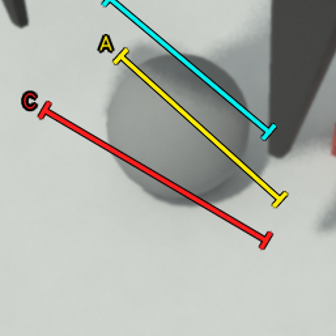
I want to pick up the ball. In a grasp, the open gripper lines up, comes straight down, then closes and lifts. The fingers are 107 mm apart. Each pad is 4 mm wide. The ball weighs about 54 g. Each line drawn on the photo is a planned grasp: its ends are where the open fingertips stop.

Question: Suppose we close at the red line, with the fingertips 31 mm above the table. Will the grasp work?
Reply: No.
